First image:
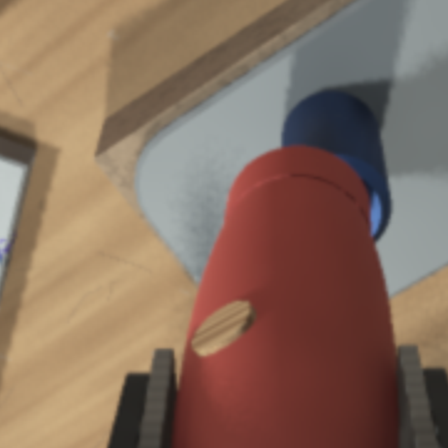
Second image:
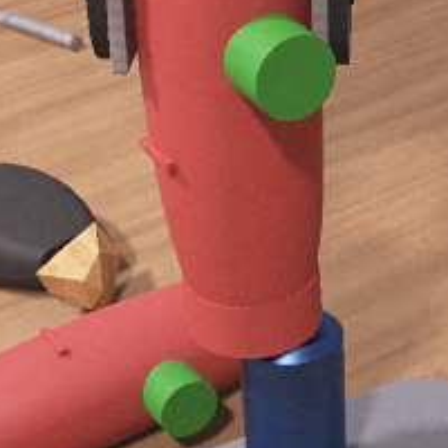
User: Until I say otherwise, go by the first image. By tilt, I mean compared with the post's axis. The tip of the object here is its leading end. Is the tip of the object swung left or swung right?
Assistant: It's swung right.
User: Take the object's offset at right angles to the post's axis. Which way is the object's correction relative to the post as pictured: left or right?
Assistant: Right
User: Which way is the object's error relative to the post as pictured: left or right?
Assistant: Left
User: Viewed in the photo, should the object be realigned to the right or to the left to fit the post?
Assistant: Right
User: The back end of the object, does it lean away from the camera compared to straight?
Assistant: Yes
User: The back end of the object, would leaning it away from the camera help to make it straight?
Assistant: No
